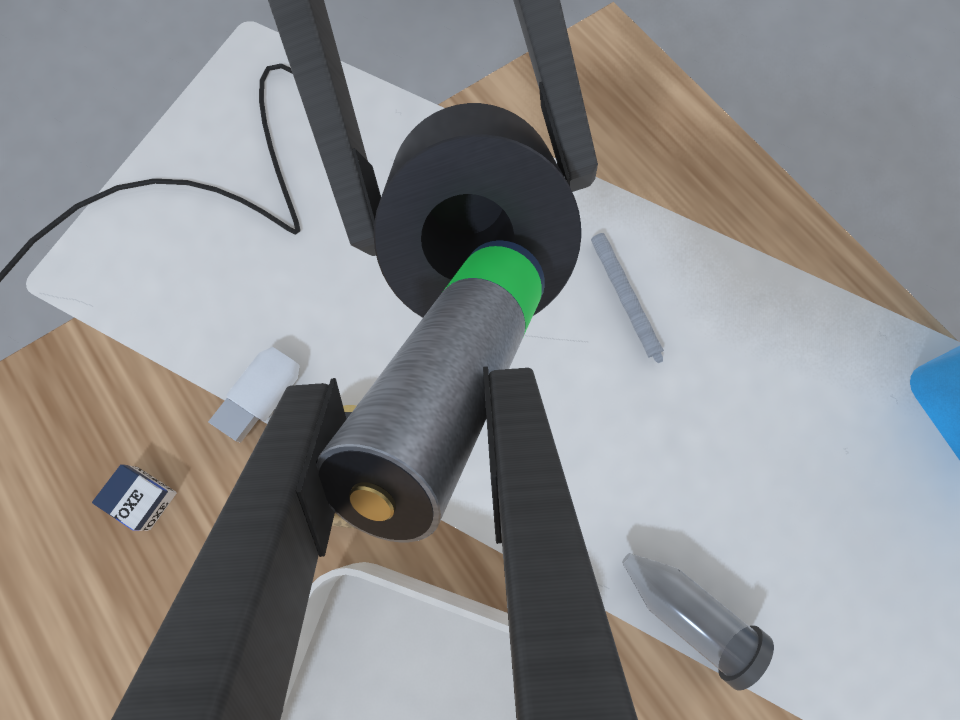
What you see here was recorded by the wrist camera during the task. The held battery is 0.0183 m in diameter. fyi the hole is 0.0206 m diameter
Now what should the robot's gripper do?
Tilt the held battery's tail end 19 deg to the right, pivoting on its tip. Move the held battery 7.1 mm to the left and 8.1 mm toward the viewer. Then slide it straight in.
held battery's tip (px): (504, 278)
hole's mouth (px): (467, 240)
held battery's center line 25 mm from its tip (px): (469, 338)
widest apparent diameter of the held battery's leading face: 82 px
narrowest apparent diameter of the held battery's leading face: 71 px
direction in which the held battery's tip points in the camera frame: [0.30, -0.56, 0.77]
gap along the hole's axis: 4.4 mm
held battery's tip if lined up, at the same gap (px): (468, 248)
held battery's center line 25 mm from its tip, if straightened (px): (514, 337)
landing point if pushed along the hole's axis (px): (503, 270)
